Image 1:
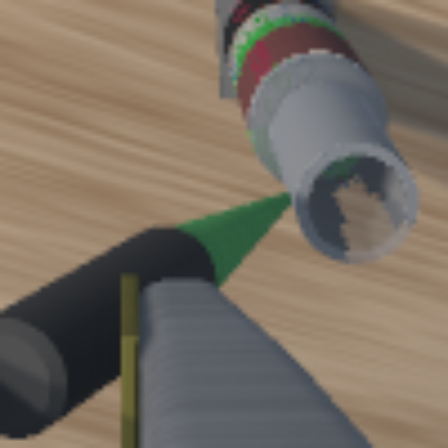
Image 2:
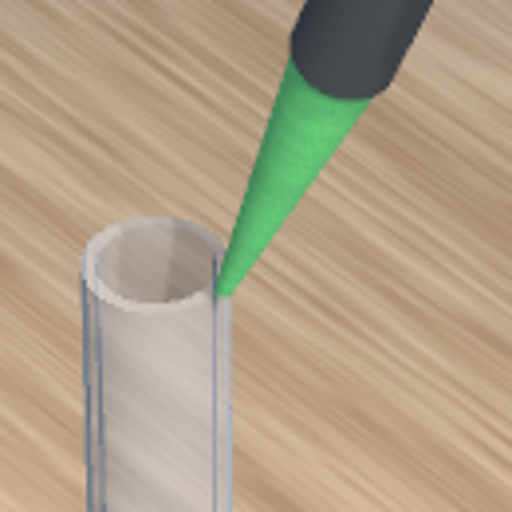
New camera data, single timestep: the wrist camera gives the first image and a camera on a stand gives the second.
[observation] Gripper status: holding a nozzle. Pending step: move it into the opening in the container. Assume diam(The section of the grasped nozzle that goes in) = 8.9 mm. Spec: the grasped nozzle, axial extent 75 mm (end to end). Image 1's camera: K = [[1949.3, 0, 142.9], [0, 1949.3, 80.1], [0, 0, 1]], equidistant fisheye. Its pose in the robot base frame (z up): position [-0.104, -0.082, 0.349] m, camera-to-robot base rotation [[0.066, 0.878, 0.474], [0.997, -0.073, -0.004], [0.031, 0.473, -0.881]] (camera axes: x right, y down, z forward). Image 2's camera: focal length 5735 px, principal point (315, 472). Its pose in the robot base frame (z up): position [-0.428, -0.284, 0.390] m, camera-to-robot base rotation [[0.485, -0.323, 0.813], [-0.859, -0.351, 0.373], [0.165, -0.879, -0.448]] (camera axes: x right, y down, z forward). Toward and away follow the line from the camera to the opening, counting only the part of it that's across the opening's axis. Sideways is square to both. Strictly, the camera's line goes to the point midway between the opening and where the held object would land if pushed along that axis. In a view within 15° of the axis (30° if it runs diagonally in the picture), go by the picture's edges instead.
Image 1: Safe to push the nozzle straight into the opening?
No. Tilt the nozzle's tail end 19 deg to the right and 11 deg away from the viewer, pivoting on its leading end. Move the nozzle 8 mm to the right and 4 mm away from the viewer. Then guide it straight in.
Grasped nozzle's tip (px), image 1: (284, 200)
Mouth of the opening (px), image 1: (357, 203)
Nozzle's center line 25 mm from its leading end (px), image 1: (213, 247)
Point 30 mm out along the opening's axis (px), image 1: (392, 276)
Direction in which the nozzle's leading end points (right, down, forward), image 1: [0.36, -0.13, 0.92]
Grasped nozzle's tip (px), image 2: (223, 290)
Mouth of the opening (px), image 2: (155, 264)
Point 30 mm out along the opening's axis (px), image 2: (152, 15)
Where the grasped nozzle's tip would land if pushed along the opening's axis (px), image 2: (223, 303)
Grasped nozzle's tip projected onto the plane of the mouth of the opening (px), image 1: (283, 196)

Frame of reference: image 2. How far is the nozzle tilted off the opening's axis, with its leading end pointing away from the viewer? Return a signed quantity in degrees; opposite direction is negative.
15

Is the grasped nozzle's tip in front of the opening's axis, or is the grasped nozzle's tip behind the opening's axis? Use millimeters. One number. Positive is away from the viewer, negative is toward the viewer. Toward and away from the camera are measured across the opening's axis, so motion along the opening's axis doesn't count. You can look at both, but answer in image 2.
-6
